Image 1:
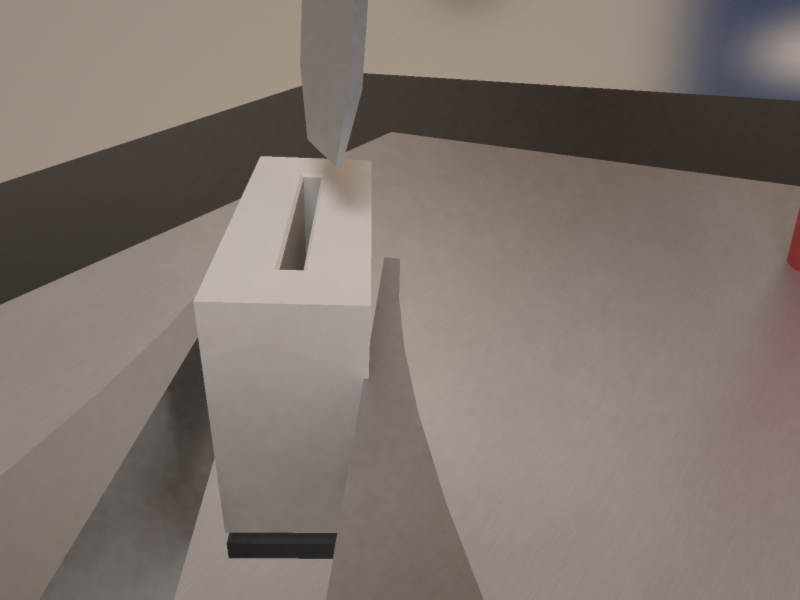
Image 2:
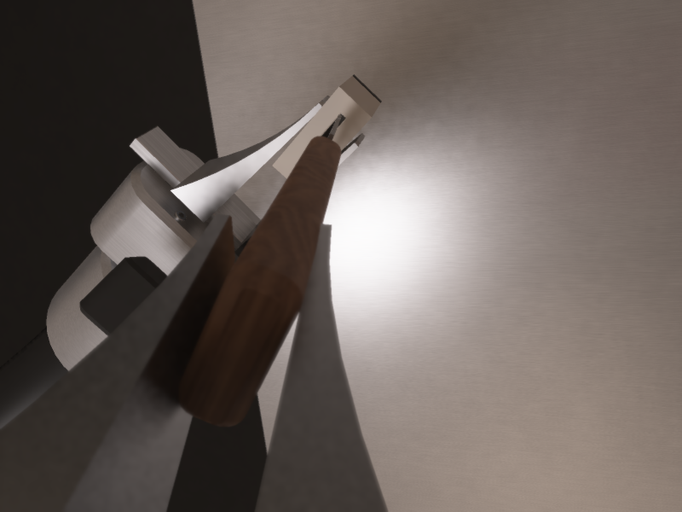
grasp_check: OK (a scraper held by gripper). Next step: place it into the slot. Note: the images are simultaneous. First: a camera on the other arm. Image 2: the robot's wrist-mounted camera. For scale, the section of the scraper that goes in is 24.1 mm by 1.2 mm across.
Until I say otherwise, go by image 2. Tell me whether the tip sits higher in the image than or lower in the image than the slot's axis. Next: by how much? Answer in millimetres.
Higher, 1 mm

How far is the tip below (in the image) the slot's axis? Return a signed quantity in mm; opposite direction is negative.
-1

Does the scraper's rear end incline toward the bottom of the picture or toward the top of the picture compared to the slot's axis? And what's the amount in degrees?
Up, 4°

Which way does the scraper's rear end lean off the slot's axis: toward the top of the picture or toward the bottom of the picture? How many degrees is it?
Up, 4°

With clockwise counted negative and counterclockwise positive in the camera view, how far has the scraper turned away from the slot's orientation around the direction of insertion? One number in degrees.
+16°

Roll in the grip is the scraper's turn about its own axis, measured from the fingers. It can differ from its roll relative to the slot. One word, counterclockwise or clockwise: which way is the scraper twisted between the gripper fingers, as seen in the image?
clockwise

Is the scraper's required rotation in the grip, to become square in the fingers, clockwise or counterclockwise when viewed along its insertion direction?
Counterclockwise

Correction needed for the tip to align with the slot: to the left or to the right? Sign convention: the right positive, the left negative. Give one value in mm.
-3

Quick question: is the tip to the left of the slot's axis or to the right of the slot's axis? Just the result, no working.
Right

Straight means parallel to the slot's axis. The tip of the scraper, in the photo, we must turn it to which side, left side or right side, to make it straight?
right

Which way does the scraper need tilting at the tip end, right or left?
Right
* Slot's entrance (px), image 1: [303, 214]
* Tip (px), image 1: [322, 151]
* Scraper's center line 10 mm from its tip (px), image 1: [327, 54]
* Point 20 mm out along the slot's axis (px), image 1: [297, 18]
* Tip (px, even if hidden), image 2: [326, 144]
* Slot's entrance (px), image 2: [320, 142]
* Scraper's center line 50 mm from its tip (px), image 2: [311, 178]
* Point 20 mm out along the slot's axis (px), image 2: [307, 156]
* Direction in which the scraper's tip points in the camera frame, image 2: [0.05, -0.37, 0.93]
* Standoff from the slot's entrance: 6 mm
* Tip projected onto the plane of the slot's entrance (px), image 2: [329, 140]
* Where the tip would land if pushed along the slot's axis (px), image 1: [323, 204]
